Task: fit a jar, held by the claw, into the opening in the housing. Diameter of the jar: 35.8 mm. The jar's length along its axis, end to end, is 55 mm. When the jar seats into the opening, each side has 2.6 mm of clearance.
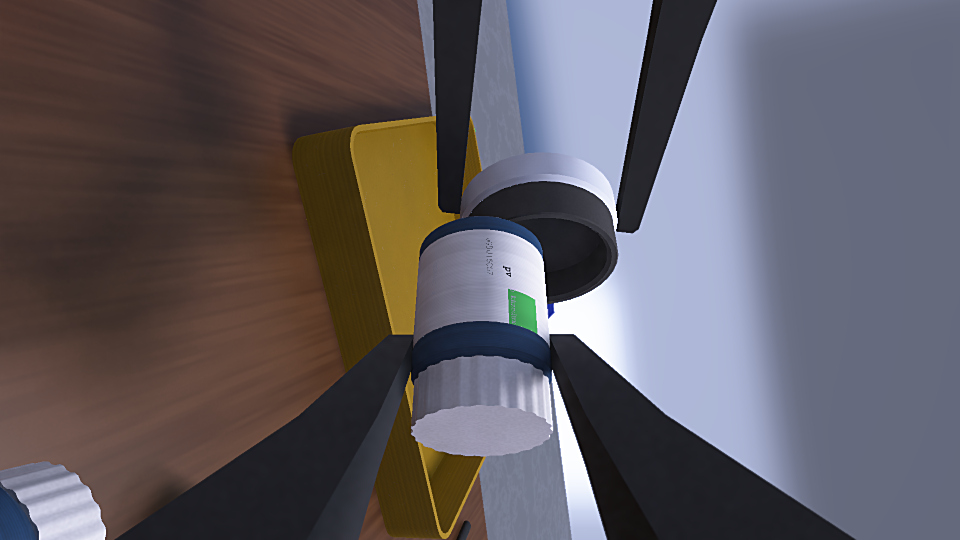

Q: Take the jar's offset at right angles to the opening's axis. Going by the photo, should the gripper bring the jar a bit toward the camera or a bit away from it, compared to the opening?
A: A bit away from the camera, 10.4 mm.
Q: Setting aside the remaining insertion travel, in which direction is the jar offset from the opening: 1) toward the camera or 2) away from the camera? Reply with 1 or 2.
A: 1
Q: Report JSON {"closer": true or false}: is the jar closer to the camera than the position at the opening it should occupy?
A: {"closer": true}
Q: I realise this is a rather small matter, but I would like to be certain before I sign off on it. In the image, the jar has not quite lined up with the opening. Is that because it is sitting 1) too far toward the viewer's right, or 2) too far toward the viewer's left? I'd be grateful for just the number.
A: 2
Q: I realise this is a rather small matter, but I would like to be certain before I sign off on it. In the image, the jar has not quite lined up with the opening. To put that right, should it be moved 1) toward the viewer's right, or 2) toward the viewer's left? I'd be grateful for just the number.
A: 1
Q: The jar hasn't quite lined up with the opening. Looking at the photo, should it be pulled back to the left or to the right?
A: It should be pulled back to the right.
